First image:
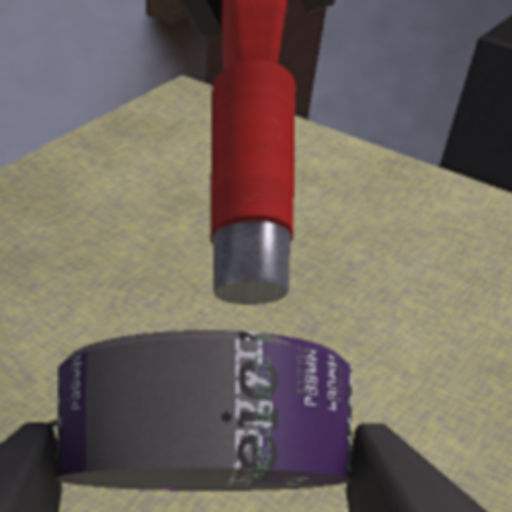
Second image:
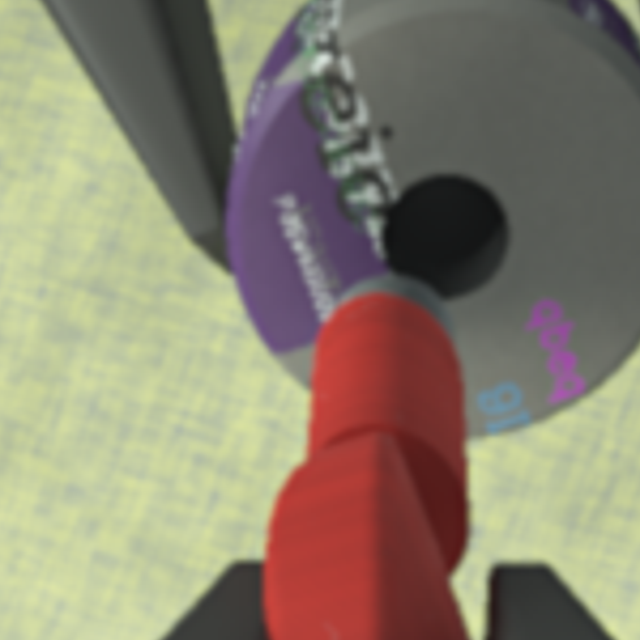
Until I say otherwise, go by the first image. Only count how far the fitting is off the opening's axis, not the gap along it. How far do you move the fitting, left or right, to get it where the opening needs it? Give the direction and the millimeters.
5.6 mm left

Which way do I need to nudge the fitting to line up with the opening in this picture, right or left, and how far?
Left, 5.6 mm

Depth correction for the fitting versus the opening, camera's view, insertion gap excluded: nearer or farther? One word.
nearer

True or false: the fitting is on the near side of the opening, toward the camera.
False

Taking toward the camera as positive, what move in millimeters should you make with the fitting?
2.2 mm
